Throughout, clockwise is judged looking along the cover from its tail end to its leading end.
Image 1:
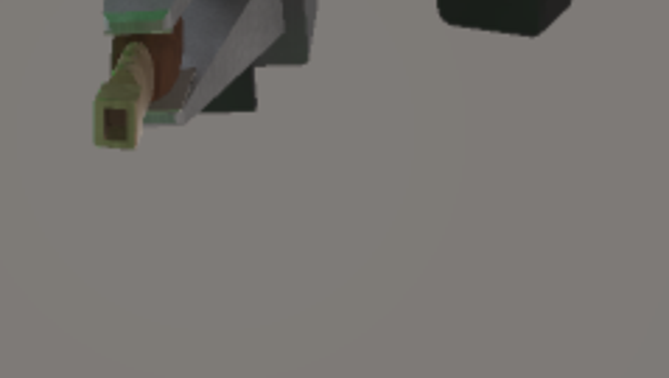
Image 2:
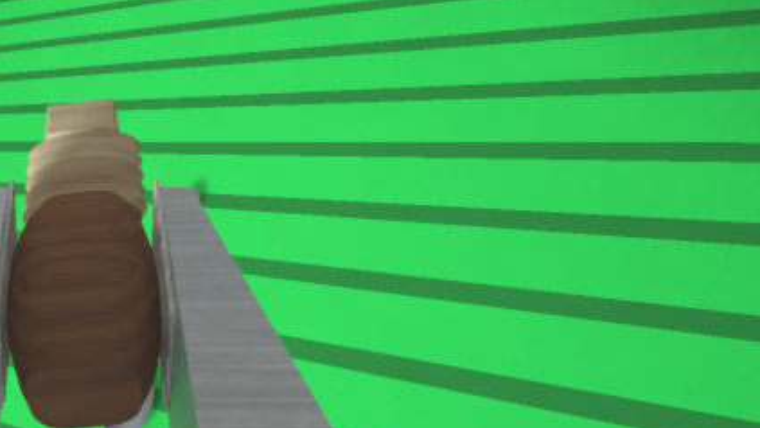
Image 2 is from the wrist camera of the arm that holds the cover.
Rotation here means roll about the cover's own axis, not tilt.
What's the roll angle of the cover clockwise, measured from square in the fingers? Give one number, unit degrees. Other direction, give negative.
-8

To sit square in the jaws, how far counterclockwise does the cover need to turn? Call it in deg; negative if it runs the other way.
-8
